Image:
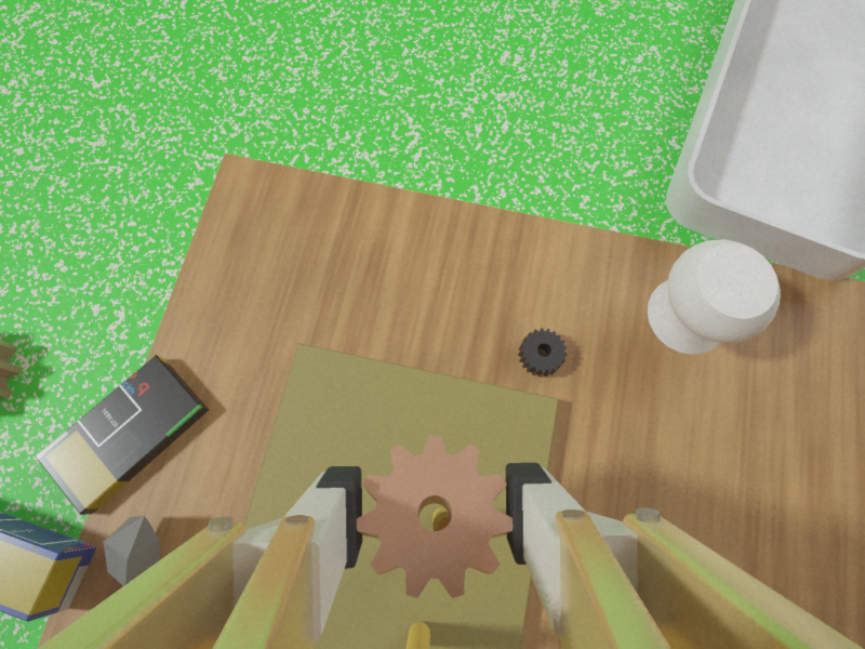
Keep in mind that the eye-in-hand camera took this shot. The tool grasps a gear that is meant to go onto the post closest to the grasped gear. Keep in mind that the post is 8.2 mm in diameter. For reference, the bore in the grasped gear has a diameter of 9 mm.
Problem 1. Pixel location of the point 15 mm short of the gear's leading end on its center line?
(434, 514)
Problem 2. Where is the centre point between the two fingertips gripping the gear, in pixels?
(434, 503)
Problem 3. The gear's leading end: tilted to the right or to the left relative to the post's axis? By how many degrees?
0 degrees
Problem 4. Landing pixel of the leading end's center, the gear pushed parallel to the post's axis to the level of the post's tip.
(434, 518)
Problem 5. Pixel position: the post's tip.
(446, 526)
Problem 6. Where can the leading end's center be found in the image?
(434, 519)
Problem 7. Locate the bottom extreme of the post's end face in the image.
(446, 535)
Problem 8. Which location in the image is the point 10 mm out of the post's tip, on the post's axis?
(447, 527)
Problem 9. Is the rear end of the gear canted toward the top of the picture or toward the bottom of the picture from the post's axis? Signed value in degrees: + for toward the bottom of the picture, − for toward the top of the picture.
-7
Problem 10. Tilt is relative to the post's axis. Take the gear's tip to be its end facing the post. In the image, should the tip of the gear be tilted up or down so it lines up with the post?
up
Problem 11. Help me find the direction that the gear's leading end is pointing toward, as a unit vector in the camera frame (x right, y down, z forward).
[-0.01, 0.41, 0.91]
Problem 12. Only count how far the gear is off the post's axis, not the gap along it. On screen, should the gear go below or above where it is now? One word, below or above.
below
